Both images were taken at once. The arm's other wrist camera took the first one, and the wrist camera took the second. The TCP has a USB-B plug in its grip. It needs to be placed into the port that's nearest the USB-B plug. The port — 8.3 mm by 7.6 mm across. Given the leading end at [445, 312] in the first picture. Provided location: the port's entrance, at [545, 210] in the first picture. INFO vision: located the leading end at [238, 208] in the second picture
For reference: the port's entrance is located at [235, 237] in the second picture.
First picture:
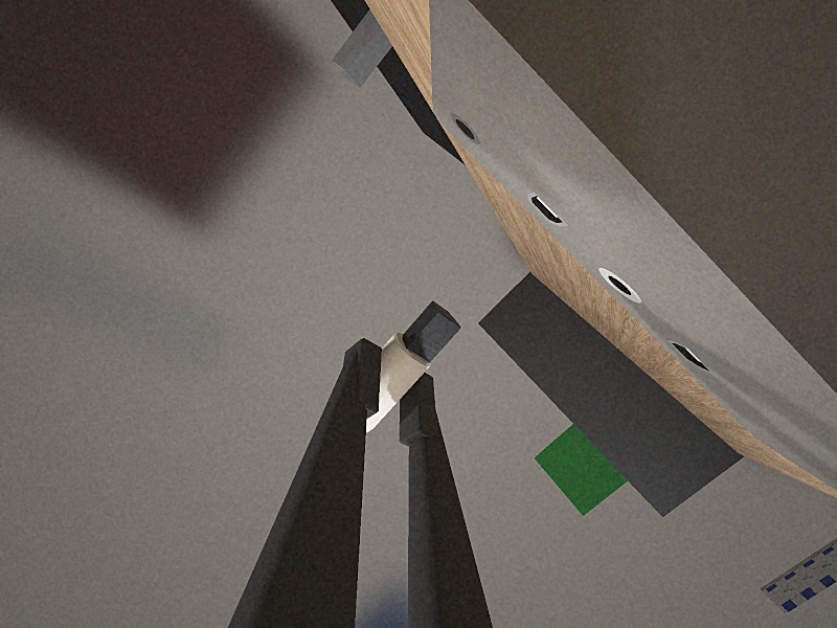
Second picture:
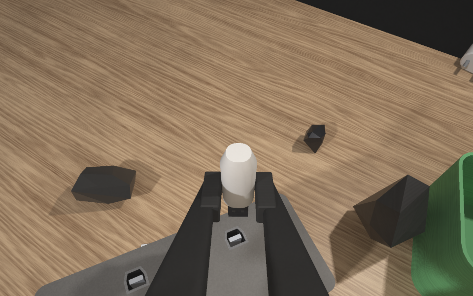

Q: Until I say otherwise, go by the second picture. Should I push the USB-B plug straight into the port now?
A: Not yet. Tilt the USB-B plug's back end 2.4° to the right, pivoting on its leading end. Roll it 24.9° anticlockwise, as seen from its back end. Then slide it straight in.
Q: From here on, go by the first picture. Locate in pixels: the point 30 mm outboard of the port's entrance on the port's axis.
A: [453, 304]
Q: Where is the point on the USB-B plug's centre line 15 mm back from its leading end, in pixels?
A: [406, 356]
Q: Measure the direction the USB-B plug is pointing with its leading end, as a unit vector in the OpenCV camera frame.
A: [0.64, -0.74, -0.20]
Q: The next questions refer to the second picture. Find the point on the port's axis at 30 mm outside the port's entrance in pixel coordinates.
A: [237, 211]
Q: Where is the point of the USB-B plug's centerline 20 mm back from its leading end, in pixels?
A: [238, 186]
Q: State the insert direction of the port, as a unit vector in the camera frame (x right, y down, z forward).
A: [-0.03, 0.58, 0.81]
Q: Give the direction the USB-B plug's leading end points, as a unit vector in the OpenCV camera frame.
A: [0.01, 0.57, 0.82]
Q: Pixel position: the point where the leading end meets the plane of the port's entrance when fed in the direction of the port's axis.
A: [235, 237]
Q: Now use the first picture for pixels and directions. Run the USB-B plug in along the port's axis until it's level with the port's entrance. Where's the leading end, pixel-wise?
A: [544, 210]
